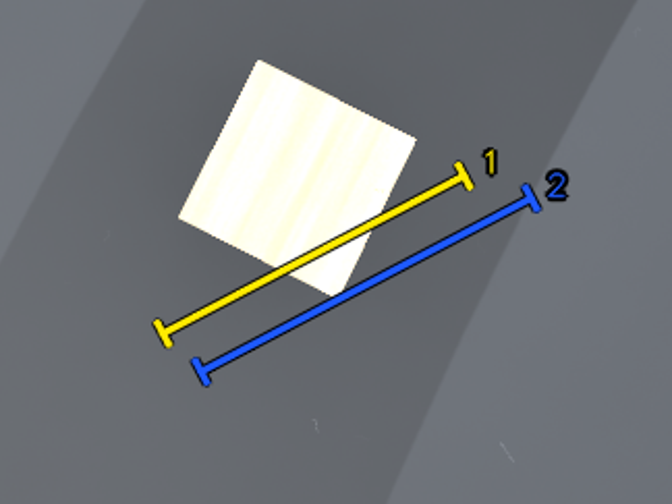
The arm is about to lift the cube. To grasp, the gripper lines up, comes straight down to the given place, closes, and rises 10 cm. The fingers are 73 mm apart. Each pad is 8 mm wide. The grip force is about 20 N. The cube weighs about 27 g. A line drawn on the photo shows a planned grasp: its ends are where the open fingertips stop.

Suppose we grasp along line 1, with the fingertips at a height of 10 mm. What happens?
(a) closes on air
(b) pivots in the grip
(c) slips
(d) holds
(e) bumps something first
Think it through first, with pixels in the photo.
Open fingertips: (163, 333) and (463, 175)
Way in: clear.
The fingers overlap it by 26 mm from their tips.
They meet a corner or a slope.
That's too steep for friction to hold.
Answer: c
